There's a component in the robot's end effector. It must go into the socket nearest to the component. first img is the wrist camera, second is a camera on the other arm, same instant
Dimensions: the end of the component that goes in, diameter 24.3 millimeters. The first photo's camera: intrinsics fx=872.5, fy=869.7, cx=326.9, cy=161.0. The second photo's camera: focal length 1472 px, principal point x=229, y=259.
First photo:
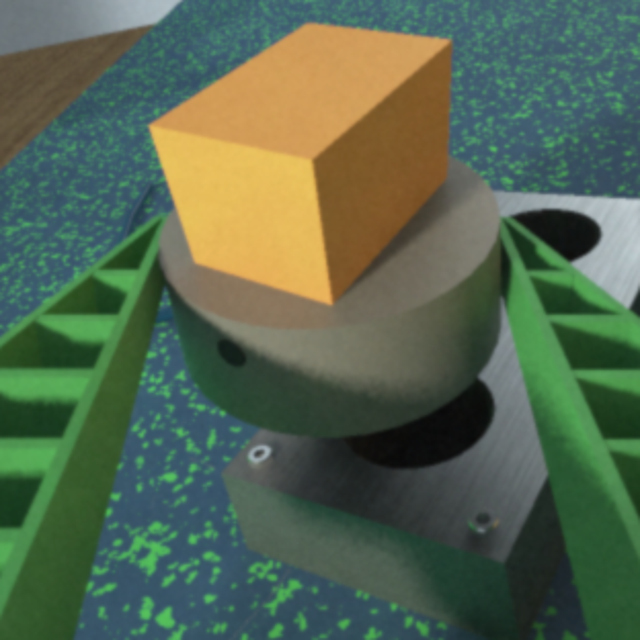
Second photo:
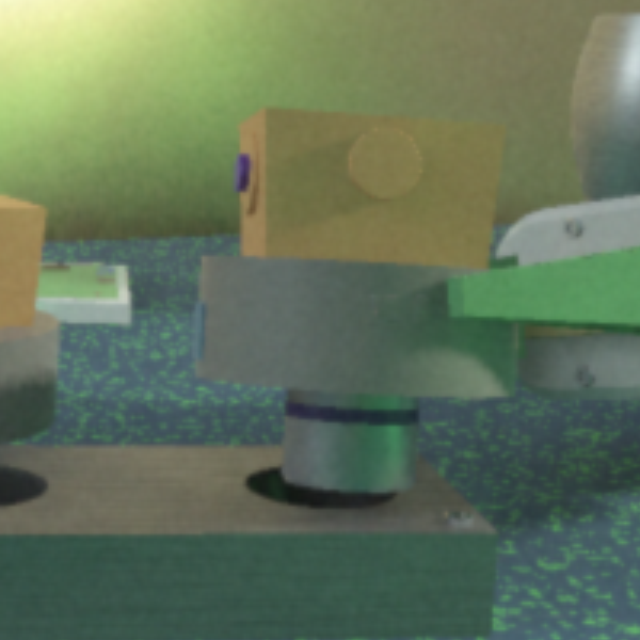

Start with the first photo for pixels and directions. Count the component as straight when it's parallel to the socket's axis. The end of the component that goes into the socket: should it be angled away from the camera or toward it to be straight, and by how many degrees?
Toward the camera, 7.1°

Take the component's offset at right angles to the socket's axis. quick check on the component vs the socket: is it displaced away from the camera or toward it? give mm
away from the camera, 6.1 mm

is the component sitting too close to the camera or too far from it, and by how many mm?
too far from the camera, 6.1 mm

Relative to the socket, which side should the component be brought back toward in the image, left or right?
Right

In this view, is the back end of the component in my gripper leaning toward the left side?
No

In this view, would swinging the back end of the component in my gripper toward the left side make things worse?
No

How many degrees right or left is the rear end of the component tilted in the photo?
5.9° right.
